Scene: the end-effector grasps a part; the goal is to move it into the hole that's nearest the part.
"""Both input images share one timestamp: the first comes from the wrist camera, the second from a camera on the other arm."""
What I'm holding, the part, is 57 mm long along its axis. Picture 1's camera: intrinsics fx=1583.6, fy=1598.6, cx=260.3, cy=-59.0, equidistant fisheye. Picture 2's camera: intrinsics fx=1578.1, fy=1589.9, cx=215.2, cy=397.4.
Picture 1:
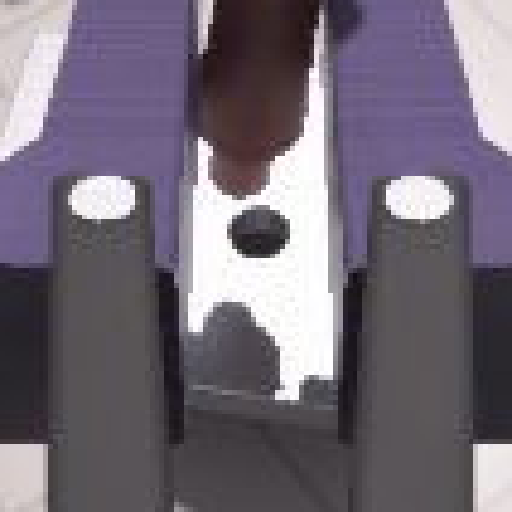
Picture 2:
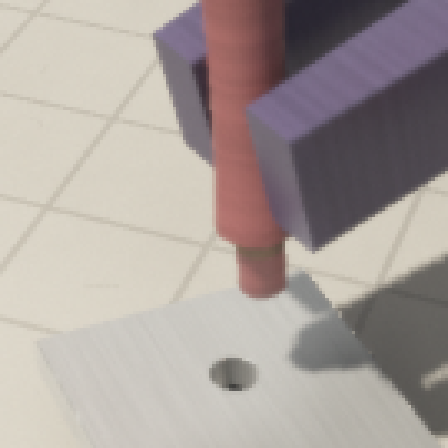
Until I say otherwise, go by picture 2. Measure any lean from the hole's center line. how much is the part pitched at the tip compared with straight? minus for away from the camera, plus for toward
+3.6°
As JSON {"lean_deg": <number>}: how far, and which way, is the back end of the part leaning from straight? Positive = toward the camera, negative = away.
{"lean_deg": -3.6}
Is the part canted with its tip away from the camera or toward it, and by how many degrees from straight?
Tip toward the camera, 3.6°
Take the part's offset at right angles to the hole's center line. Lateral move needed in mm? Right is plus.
-3.4 mm
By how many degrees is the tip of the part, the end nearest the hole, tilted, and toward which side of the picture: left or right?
5.9° to the right
